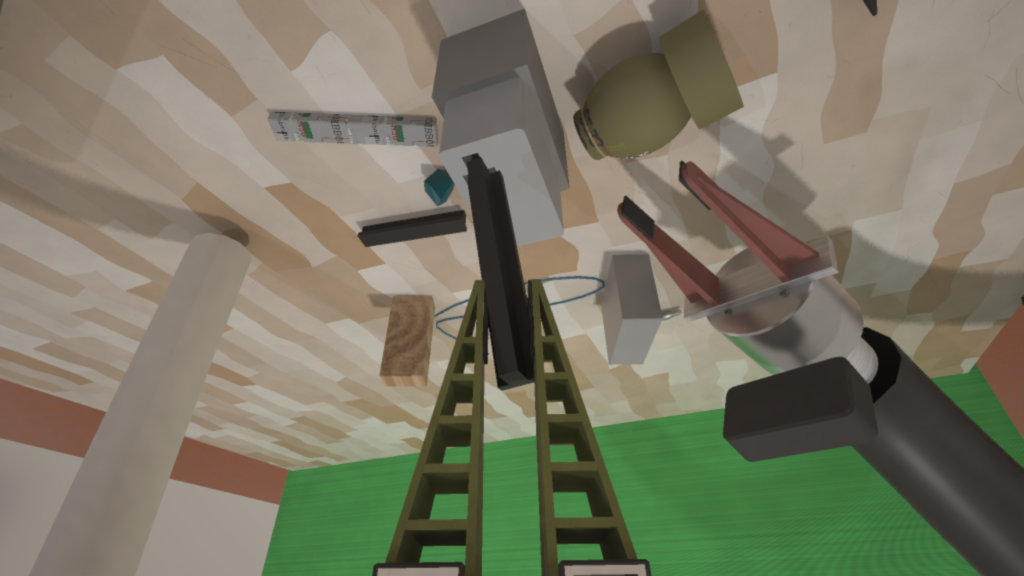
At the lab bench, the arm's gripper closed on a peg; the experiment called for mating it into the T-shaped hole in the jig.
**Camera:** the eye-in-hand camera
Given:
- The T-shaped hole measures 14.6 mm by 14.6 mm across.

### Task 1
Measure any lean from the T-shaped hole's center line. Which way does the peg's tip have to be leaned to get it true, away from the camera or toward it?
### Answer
Away
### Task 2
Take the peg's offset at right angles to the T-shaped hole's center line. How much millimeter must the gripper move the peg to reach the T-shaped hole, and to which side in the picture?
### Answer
1.6 mm to the left
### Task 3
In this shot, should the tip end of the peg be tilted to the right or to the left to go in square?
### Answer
It should be tilted to the right.
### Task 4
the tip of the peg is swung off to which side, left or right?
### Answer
left
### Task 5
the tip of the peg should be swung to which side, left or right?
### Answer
right
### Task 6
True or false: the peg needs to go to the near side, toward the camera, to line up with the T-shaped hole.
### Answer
False
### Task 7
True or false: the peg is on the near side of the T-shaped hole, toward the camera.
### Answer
True
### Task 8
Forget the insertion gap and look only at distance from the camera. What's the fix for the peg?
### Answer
Move it away from the camera.
